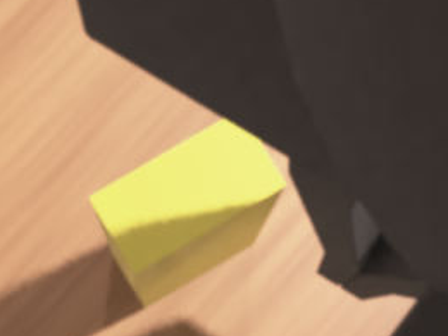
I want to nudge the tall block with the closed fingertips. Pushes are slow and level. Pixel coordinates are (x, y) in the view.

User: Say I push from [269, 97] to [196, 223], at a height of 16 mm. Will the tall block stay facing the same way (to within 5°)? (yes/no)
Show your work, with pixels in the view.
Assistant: In the view, it goes mostly down.
The center of mass is at [185, 225]. Projected to the push's height, it's at [183, 241].
The push's line passes through the center of mass.
Pushing down, through the center of mass, slides it with almost no turn.
Answer: yes
